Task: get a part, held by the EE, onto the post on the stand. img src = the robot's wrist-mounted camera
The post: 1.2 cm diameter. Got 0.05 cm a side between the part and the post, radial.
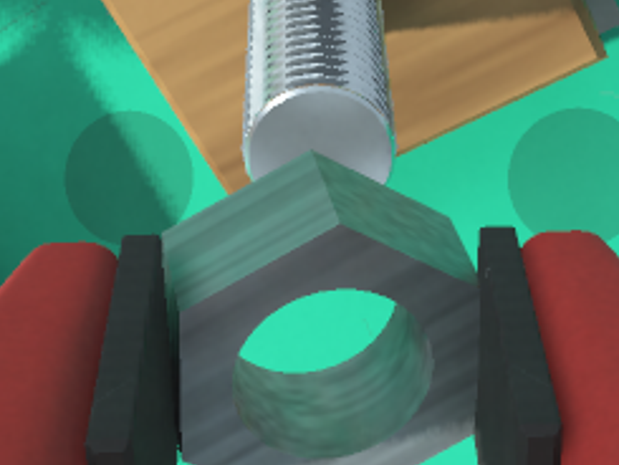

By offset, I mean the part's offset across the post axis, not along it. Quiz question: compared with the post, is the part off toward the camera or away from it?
Away from it
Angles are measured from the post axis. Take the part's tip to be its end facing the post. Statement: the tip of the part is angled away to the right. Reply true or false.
false
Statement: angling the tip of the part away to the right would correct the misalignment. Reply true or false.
true
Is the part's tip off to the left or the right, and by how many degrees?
The left, 10°
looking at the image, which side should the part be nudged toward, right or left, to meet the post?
right
